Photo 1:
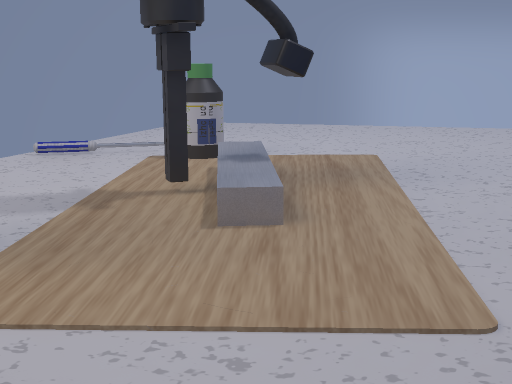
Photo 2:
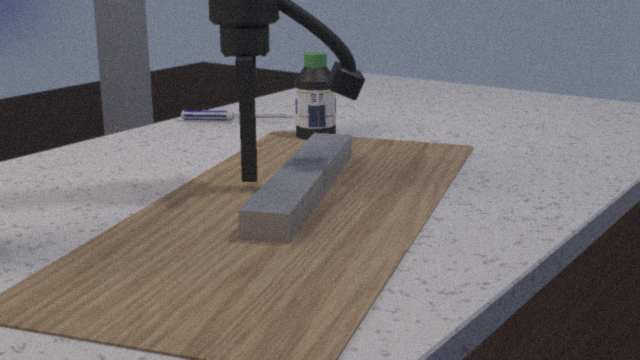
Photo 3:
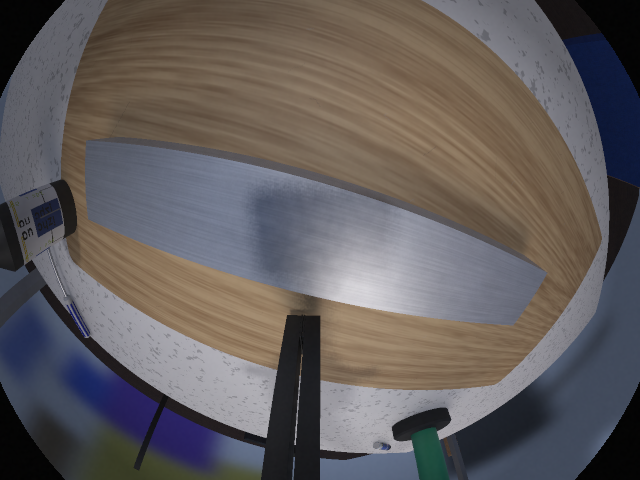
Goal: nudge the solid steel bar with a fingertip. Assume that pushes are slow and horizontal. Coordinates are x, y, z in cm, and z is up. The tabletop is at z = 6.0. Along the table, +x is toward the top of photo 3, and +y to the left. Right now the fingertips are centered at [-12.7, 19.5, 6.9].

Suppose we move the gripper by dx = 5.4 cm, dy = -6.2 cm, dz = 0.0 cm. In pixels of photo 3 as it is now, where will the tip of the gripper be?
[433, 234]

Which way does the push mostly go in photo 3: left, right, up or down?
right

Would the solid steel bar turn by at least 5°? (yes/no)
yes
